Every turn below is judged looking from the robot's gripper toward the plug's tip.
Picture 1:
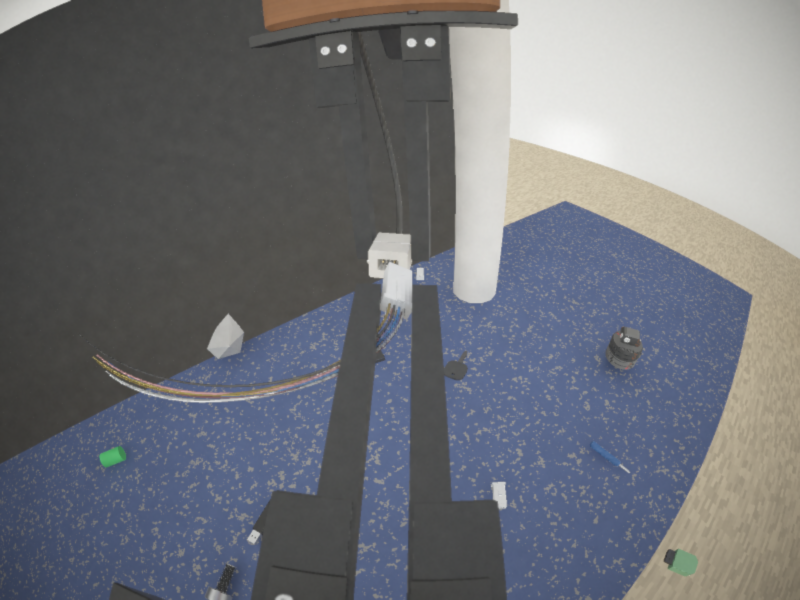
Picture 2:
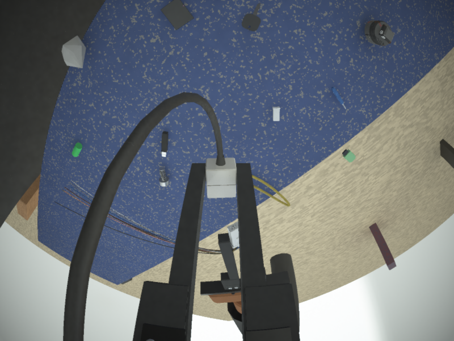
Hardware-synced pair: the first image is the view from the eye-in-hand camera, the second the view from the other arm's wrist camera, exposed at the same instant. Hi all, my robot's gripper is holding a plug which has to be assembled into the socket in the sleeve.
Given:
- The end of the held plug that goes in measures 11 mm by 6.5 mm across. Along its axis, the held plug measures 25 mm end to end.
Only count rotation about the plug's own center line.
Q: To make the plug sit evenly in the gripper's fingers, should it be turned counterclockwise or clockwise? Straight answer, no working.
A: counterclockwise
